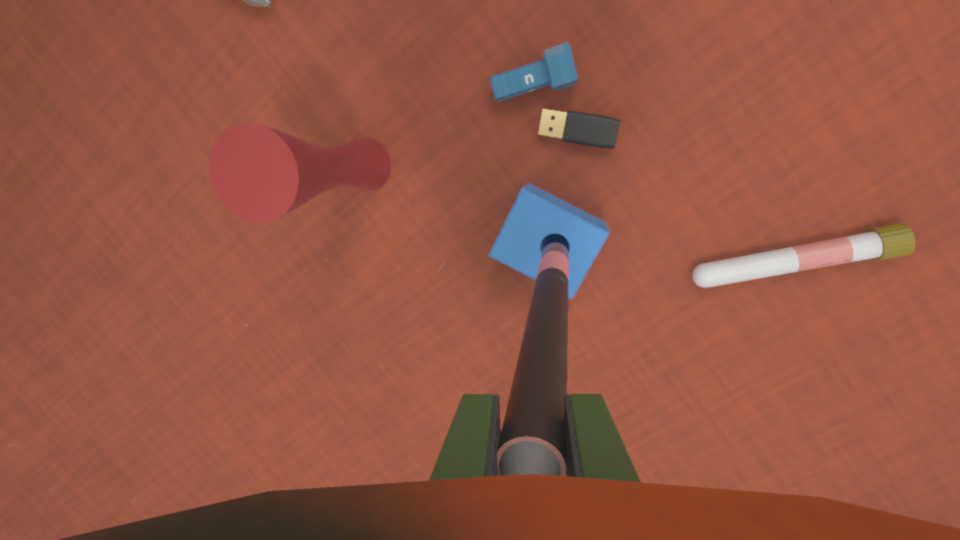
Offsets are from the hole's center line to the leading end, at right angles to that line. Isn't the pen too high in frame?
Yes

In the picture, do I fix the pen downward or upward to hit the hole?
Fix it downward in the picture.

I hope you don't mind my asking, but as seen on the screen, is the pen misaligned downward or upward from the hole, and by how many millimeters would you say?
Upward, 1.7 mm

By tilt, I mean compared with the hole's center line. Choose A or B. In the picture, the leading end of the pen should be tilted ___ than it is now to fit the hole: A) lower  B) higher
A

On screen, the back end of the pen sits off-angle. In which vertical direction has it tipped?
Down

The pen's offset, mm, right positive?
1.2 mm

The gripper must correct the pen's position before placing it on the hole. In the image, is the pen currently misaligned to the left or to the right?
To the right

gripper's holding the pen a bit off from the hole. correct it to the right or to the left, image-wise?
to the left
